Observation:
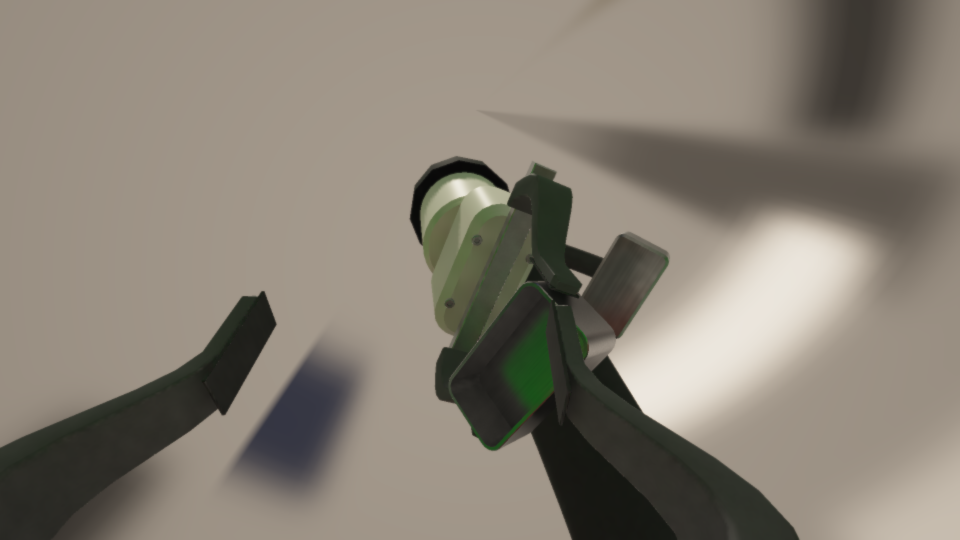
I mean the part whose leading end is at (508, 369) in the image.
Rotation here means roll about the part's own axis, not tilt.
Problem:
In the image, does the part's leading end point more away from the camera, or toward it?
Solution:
Toward
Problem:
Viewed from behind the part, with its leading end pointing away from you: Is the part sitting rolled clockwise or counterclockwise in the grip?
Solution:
Counterclockwise
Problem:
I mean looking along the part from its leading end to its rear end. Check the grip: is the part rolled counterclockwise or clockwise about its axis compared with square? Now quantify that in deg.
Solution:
Clockwise, 12°
